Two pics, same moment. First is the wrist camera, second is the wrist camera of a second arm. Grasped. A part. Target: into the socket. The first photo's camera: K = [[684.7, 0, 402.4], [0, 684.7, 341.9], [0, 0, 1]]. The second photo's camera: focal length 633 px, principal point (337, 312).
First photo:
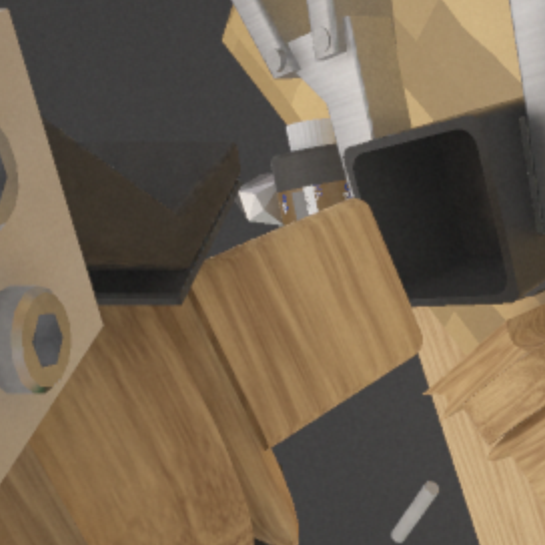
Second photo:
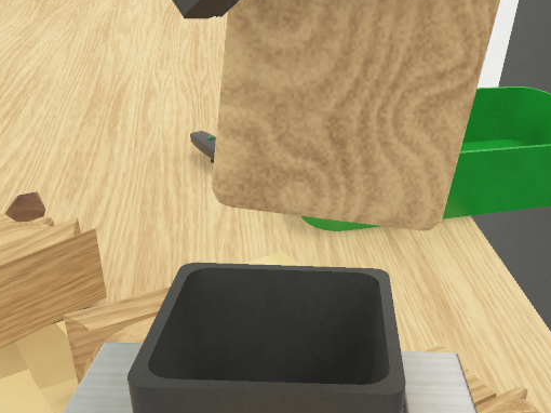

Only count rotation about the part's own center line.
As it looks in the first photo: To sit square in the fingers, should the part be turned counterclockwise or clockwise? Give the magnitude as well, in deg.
30.3° clockwise
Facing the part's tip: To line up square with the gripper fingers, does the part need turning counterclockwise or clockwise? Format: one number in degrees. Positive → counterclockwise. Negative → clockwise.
30.3
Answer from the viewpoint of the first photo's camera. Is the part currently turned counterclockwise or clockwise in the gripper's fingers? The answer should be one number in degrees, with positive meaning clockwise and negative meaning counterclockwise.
-30.3
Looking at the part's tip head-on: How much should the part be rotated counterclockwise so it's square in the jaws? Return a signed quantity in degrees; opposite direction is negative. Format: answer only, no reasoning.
30.3
